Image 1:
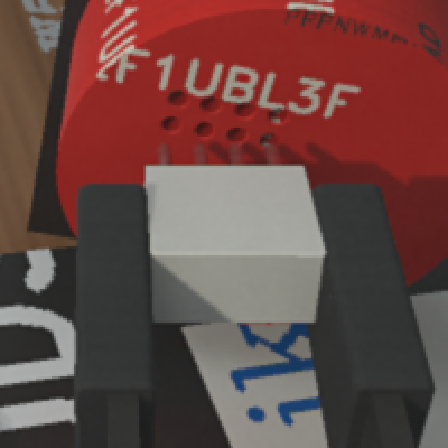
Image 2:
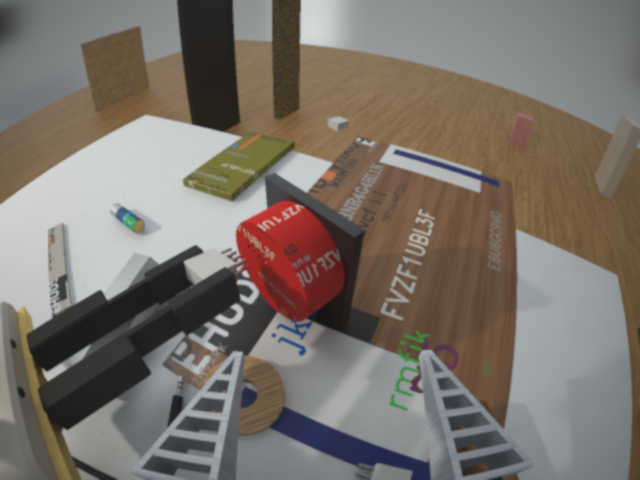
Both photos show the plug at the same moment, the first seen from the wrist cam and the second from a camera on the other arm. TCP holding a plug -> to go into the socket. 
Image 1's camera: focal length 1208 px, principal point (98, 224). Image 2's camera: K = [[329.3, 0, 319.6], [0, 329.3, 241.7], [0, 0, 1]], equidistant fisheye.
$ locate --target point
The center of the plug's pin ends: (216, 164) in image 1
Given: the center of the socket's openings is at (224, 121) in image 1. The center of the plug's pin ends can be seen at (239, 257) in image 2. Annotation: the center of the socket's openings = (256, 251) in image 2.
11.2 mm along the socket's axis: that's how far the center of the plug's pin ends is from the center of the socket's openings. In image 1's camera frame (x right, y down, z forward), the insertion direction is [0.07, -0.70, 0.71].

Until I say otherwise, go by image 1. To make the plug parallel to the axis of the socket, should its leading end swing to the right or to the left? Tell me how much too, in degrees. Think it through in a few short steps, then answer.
Leading end at (216, 164)
20 mm back along its center line: (228, 247)
If it were straight, that would be at (216, 265)
The difference has a component of 12.9 px to the right
At about 7.67 px/mm, that's 12.9 / 7.67 = 1.7 mm
Its back end leans asin(1.7 / 20) = 5° that way, so its leading end points to the left
=> 5° right

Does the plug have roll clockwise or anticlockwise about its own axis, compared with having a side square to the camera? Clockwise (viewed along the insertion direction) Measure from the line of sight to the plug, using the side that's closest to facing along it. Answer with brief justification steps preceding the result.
Across its leading end, its midline runs from (158, 164) to (275, 164)
Square to the camera, that would run from (159, 173) to (275, 155)
So it's rolled about 10° clockwise
=> clockwise

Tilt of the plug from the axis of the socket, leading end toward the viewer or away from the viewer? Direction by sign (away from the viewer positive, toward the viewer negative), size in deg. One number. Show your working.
If it were straight, the plug would be seen about 42° from end-on
It's seen about 33° from end-on
Its back end leans 42 - 33 = 9° toward the viewer, so its leading end points away from the viewer
=> +9

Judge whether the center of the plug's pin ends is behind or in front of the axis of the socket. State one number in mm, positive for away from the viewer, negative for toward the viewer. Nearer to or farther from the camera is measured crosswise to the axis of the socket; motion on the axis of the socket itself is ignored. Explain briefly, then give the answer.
Image 1: leading end at (216, 164), socket at (224, 121)
Image 2: leading end at (239, 257), socket at (256, 251)
Let g be the gap along the axis, d the offset away from image 1's camera, and s the offset to the right in image 1
s ≈ -1.1 mm
In image 1 it looks 6.1 mm out along the axis: 0.64 g + 0.77 d = 6.1
In image 2 it looks 10.5 mm out along the axis: 0.93 g + 0.21 d - 0.29 s = 10.5
Solving: g = 11.3 mm, d = -1.4 mm
=> -1.4

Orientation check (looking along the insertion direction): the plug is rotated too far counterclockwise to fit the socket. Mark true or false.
True

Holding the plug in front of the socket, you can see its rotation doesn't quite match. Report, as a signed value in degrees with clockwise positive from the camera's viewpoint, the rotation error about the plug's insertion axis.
-9 degrees

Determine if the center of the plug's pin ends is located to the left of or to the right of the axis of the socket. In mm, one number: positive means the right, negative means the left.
-1.1

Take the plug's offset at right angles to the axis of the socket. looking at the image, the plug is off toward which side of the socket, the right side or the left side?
the left side
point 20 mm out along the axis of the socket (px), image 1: (224, 213)
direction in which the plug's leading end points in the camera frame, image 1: [0.00, -0.58, 0.81]
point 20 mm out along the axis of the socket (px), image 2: (227, 268)
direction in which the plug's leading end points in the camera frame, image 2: [0.67, -0.35, 0.66]
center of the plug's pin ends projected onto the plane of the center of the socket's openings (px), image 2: (255, 248)
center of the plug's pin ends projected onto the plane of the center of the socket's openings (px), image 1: (217, 114)
